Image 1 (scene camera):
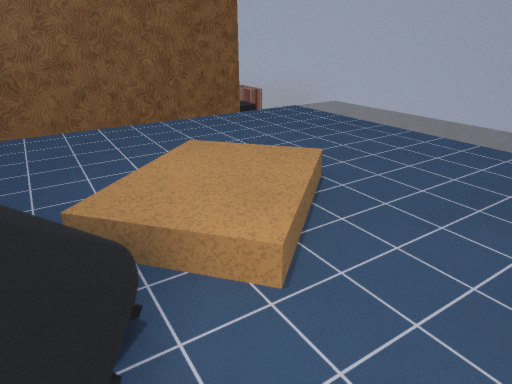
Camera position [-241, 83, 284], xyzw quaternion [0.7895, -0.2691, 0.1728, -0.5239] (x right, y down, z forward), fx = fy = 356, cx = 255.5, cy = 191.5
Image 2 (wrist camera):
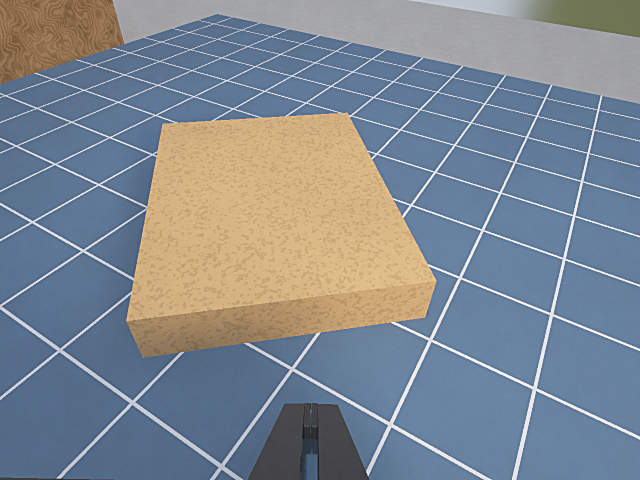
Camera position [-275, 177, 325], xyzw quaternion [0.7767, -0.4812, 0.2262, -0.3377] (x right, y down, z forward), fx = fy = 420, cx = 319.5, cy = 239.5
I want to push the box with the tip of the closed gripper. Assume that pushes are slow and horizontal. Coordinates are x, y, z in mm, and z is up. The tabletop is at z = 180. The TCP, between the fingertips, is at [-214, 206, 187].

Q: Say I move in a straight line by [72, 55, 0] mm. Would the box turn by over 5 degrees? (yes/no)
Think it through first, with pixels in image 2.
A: The push goes from [311, 408] to [275, 235].
In image 2, it goes mostly up.
The center of mass is at [271, 203]. Projected to the push's height, it's at [271, 211].
The push's line passes through the center of mass.
Pushing up, through the center of mass, slides it with almost no turn.
Answer: no
